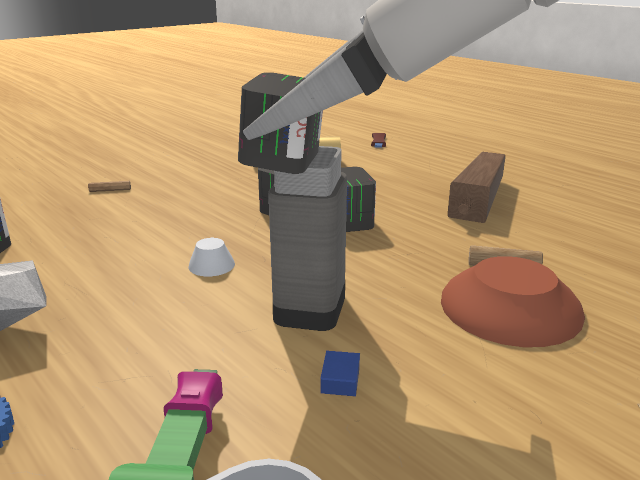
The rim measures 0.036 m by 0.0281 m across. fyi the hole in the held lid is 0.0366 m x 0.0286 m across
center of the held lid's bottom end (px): (279, 155)
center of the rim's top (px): (308, 156)
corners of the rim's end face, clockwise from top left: (290, 144), (342, 147), (329, 169), (271, 165)
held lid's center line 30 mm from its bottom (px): (284, 94)
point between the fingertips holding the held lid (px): (262, 119)
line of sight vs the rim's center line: 72 degrees
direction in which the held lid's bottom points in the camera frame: [-0.11, 0.88, 0.46]
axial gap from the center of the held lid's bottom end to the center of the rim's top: 2.2 mm
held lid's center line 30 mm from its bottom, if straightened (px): (277, 93)
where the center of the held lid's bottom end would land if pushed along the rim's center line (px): (279, 160)
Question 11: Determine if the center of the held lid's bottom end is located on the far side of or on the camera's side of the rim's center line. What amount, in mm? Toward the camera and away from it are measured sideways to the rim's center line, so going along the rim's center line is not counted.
camera's side, 6.3 mm
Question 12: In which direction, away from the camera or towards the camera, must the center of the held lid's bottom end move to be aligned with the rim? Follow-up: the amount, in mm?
away, 6.3 mm
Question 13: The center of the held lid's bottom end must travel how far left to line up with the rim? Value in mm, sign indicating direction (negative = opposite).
-14.4
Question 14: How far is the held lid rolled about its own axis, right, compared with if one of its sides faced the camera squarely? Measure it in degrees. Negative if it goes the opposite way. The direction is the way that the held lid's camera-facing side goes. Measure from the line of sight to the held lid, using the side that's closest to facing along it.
-14
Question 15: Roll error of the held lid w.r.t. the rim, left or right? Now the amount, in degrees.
0 degrees
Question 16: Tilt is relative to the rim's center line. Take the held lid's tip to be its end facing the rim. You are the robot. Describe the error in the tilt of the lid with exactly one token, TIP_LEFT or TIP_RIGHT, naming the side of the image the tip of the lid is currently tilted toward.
TIP_LEFT
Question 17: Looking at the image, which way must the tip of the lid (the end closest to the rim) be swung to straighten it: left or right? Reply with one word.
right
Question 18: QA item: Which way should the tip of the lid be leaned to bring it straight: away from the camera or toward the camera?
The tip should be leaned 3° toward the camera.
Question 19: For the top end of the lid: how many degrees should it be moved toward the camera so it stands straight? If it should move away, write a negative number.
-3°
